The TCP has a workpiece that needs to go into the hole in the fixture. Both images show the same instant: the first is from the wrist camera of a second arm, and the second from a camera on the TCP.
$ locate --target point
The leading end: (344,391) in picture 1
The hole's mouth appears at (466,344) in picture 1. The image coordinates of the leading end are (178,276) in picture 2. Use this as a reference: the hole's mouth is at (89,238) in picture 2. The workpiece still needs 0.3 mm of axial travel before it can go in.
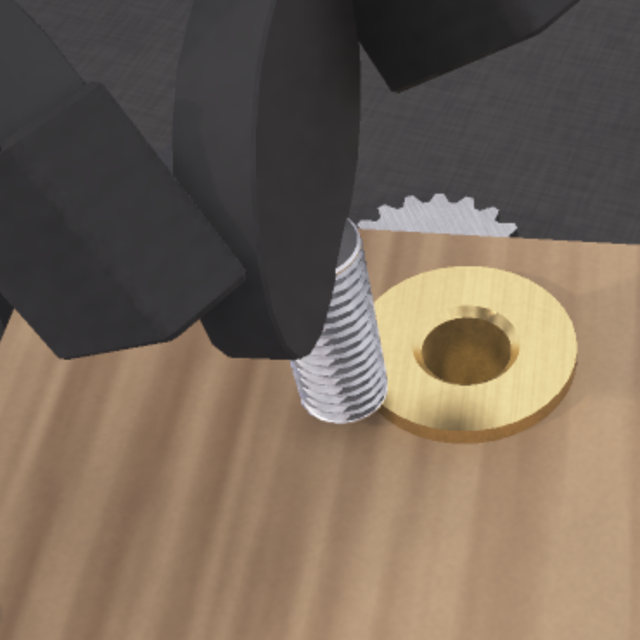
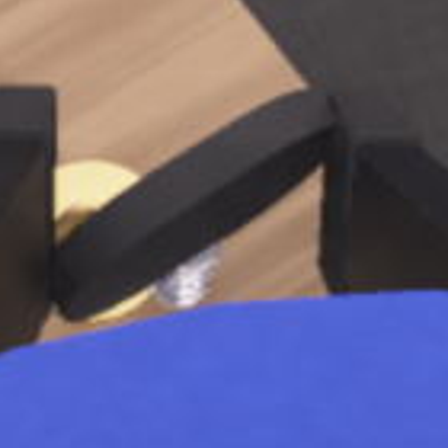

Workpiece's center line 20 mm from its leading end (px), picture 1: (316,266)
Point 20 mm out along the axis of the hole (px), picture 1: (458,213)
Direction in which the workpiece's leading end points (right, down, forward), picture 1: [-0.03, 0.55, 0.84]
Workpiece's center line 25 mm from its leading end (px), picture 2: (188,233)
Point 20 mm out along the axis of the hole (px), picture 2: (82,202)
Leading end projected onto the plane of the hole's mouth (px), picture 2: (178,277)
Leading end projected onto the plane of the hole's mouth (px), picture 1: (345,393)

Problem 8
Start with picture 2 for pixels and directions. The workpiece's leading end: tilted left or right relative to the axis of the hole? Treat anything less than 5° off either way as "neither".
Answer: neither

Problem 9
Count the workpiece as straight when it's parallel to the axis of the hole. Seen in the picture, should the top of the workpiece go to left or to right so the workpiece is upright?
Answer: left

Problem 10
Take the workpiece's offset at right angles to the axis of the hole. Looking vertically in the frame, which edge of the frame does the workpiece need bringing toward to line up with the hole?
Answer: The top edge

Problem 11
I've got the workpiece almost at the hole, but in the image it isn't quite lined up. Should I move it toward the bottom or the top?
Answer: top
